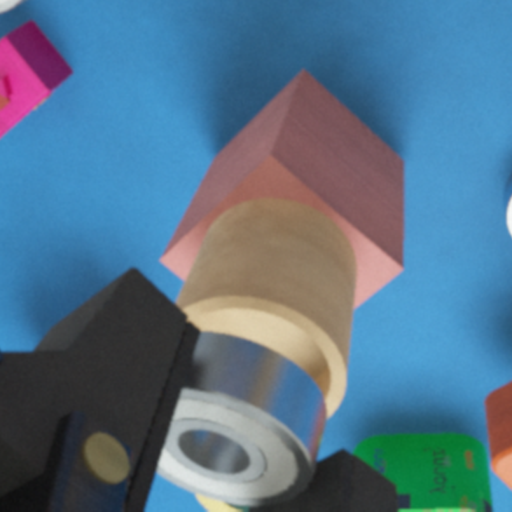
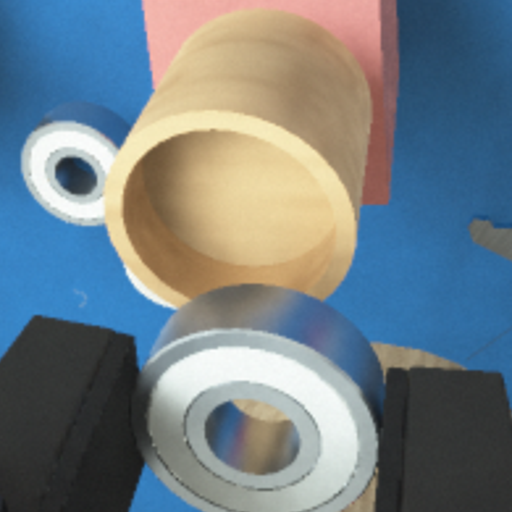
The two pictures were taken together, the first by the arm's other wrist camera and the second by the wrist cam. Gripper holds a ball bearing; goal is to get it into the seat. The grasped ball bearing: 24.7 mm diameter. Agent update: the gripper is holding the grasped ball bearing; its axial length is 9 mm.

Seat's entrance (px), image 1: (250, 372)
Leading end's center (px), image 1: (234, 397)
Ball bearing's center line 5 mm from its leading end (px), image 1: (223, 425)
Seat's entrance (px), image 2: (227, 225)
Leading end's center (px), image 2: (267, 385)
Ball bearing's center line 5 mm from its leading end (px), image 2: (259, 412)
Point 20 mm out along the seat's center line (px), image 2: (190, 336)
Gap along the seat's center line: 0.017 m
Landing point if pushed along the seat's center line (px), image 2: (287, 288)
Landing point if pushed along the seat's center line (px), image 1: (255, 319)

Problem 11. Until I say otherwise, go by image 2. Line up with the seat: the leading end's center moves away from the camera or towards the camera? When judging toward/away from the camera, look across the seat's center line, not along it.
Towards

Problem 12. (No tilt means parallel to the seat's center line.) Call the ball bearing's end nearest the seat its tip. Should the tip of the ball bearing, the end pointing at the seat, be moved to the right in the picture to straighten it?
No

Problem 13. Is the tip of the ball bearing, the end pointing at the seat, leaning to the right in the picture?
Yes

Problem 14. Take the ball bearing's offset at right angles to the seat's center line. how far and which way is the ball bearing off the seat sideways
9 mm right

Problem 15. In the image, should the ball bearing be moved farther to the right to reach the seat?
No

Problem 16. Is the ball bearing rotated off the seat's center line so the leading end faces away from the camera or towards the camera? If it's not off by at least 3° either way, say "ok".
Away
